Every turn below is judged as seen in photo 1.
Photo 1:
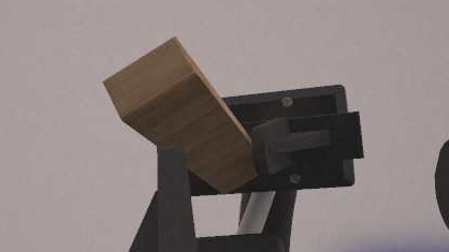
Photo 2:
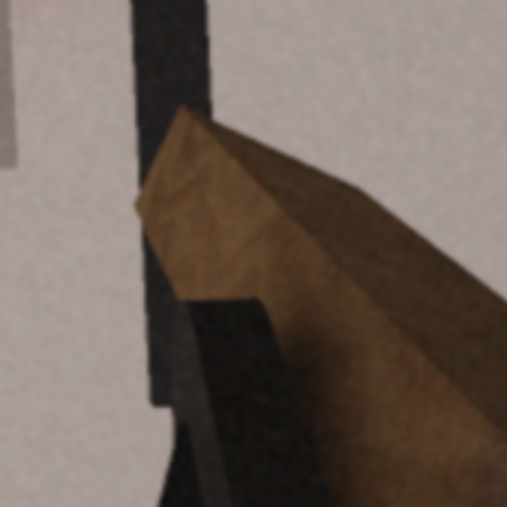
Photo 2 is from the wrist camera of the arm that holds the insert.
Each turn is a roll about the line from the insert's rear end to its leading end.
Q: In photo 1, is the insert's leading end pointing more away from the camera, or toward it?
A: toward
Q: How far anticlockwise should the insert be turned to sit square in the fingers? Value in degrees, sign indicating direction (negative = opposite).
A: -26
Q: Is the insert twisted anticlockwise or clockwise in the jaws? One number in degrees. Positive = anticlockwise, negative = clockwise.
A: 26
